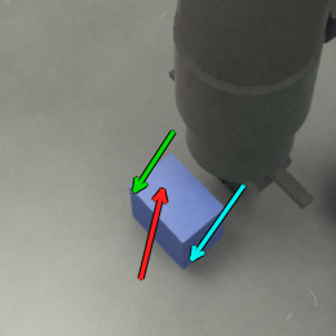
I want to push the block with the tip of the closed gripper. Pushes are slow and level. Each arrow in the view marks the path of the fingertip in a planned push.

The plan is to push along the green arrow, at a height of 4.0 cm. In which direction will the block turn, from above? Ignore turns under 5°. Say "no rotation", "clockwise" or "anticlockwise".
anticlockwise
